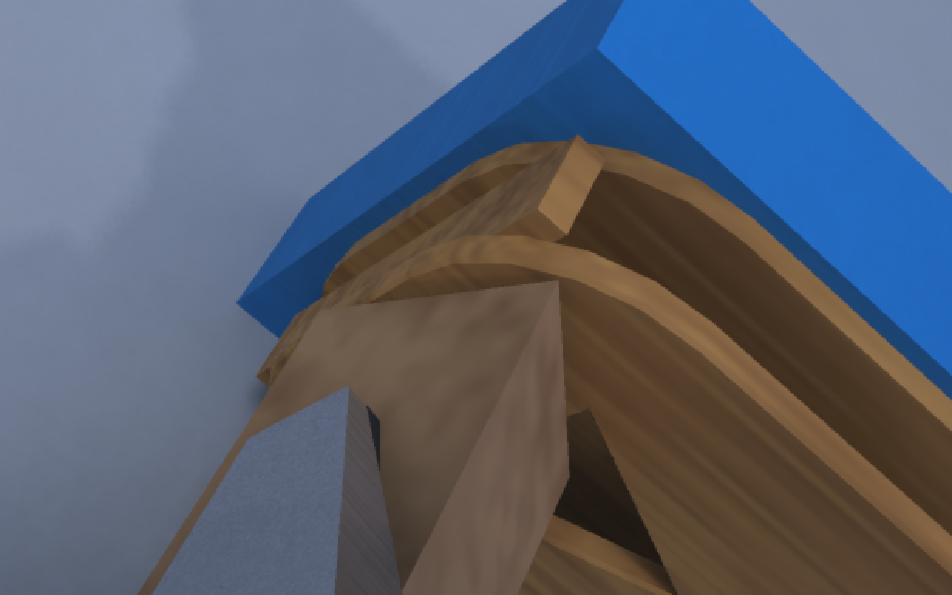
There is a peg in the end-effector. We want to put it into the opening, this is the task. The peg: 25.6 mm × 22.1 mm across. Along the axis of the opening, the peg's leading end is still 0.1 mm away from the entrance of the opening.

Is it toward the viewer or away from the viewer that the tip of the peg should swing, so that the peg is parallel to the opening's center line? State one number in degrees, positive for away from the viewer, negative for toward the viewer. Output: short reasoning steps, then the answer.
If it were straight, the peg would be seen about 57° from end-on
It's seen about 57° from end-on
Its back end leans 57 - 57 = 0°
Final answer: 0
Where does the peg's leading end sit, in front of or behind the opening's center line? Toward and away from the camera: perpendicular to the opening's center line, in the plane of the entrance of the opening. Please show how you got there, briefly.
Tip at (481, 354), opening at (556, 500)
Gap along the axis ≈ 0.1 mm
Pushed straight in, it lands at (482, 352)
Its miss has a component of 96.9 px toward the viewer
Scale that way ≈ 6.04 px/mm
Offset = 96.9 / 6.04 = 16.0 mm
Final answer: in front
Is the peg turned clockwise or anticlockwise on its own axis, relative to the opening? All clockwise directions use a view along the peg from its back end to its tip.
clockwise
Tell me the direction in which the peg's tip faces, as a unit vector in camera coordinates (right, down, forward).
[0.44, -0.65, 0.62]
